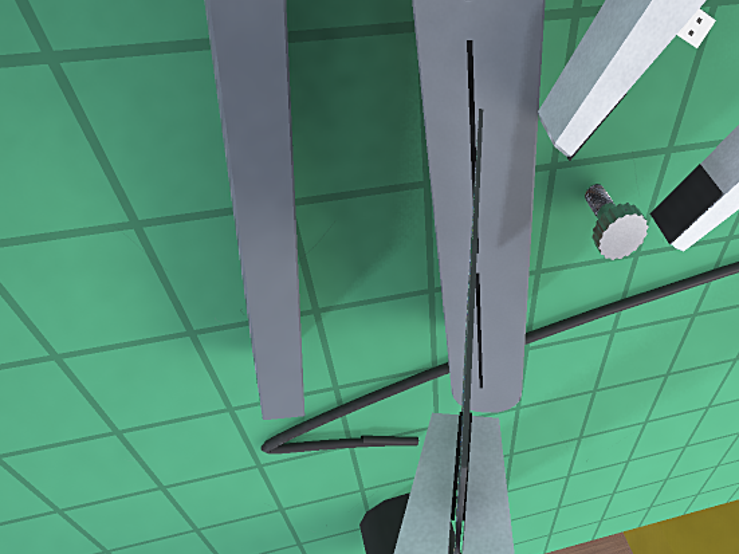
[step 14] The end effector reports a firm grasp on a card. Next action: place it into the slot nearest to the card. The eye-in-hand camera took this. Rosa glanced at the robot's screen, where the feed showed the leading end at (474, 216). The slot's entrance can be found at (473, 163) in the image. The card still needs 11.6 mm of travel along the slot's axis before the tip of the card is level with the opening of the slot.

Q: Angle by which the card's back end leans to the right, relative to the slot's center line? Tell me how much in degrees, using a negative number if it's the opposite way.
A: 1

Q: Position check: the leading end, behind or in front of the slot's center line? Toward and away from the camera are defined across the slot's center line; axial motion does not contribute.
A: Behind

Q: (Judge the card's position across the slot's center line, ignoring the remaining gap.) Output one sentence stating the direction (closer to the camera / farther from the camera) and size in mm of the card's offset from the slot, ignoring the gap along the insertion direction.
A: The card is 7 mm farther from the camera.

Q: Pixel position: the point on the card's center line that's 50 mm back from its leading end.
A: (466, 378)

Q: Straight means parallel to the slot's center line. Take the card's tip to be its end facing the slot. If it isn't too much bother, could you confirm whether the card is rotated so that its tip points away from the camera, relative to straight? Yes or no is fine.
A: No

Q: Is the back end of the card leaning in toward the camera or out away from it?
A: away

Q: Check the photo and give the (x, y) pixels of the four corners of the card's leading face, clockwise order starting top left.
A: (478, 114), (482, 115), (470, 292), (467, 291)

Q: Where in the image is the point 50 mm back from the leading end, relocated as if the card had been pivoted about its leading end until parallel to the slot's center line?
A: (460, 371)

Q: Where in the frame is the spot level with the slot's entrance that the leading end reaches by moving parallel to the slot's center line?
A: (476, 188)

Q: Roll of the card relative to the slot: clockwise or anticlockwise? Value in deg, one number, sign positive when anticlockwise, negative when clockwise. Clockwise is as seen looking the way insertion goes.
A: -5

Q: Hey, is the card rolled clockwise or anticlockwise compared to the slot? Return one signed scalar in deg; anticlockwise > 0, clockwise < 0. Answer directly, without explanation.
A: -5

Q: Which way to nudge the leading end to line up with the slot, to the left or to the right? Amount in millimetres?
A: Left, 1 mm

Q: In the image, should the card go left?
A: Yes
